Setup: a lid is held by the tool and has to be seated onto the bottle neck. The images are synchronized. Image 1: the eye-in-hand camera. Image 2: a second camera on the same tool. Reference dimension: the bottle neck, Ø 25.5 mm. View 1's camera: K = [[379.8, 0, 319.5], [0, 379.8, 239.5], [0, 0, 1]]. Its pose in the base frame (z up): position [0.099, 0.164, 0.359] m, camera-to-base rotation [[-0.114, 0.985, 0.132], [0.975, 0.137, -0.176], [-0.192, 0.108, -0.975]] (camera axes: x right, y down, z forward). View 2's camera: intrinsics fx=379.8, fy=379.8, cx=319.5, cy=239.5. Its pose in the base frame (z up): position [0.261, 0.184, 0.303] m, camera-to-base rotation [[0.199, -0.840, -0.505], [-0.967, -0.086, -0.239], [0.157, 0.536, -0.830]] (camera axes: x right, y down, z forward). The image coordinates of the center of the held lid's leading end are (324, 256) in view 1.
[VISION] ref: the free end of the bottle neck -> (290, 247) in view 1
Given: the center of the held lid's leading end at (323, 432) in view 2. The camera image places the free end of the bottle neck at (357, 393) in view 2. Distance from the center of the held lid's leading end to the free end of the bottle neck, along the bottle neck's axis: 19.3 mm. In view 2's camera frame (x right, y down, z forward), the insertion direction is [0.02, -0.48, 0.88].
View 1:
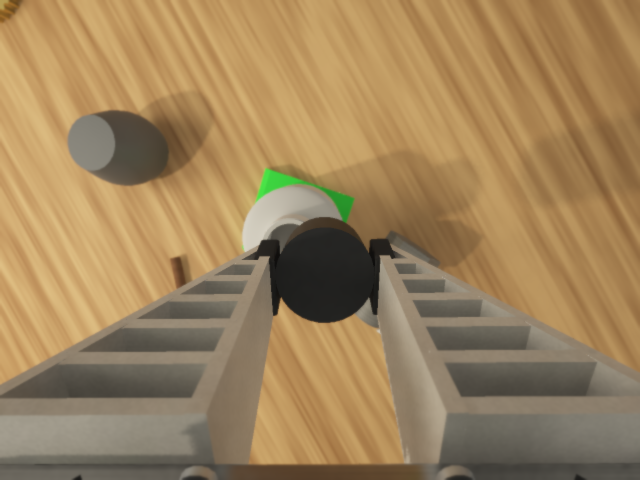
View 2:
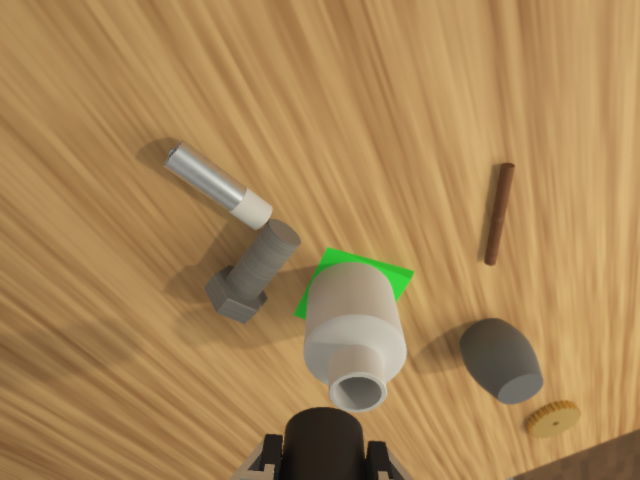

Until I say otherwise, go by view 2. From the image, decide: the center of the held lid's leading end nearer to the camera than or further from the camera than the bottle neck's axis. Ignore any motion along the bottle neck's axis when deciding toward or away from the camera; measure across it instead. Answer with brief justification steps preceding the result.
View 2: leading end at (323, 432), bottle neck at (357, 393)
View 1: leading end at (324, 256), bottle neck at (290, 247)
Let g be the gap along the axis, d the offset away from view 2's camera, and s the offset to the right in view 2
s ≈ -14.3 mm
In view 2 it looks 13.4 mm out along the axis: 0.77 g + 0.64 d + 0.03 s = 13.4
In view 1 it looks -1.8 mm out along the axis: 0.21 g - 0.84 d + 0.5 s = -1.8
Solving: g = 19.3 mm, d = -1.6 mm
Answer: Nearer
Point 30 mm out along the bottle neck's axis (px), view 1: (283, 264)
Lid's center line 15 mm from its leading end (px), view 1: (324, 266)
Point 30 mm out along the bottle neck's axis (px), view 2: (362, 462)
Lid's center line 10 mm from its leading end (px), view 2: (323, 457)
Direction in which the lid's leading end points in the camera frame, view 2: [0.02, -0.47, 0.88]
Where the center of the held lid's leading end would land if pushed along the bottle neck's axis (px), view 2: (324, 391)
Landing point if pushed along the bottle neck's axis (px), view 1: (324, 247)
